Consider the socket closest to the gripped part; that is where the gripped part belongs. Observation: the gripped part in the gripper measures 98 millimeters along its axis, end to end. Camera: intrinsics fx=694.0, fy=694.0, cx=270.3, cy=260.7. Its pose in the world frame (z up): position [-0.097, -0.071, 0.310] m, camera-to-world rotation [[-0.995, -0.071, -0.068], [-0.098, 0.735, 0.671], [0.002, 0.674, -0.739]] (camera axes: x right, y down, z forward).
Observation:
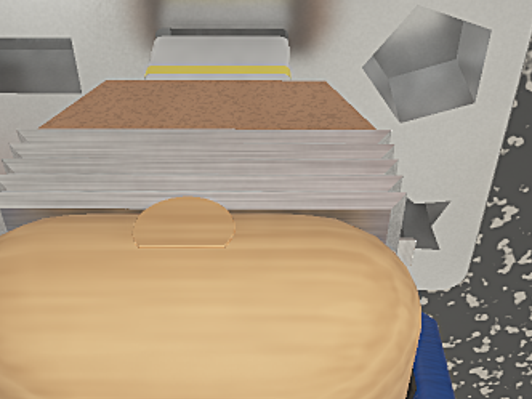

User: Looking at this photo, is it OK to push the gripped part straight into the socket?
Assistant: Yes. It's lined up and straight, so guide it straight in.

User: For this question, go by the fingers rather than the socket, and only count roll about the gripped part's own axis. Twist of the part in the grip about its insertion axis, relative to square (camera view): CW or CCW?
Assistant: CCW

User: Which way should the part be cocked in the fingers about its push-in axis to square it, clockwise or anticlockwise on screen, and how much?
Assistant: clockwise, 7°

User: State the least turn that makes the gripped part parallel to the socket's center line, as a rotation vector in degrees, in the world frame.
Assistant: [0, 0, 0]

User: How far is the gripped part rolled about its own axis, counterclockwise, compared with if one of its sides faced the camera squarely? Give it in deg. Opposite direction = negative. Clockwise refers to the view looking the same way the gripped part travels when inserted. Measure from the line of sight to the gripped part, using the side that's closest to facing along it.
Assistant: +8

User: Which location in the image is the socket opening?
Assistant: (223, 67)

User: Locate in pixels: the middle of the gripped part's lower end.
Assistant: (223, 72)

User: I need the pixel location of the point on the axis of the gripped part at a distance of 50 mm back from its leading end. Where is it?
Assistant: (209, 211)

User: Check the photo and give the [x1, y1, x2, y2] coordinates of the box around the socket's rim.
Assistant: [154, 28, 288, 102]

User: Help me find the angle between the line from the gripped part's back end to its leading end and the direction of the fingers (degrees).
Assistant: 0°

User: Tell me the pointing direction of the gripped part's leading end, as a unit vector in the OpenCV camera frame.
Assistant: [0.00, -0.67, 0.74]

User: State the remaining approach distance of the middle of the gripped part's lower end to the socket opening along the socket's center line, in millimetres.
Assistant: 2.3 mm

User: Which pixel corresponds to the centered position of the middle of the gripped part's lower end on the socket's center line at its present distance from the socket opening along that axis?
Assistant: (223, 71)

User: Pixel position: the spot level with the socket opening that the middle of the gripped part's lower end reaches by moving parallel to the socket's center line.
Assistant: (223, 67)
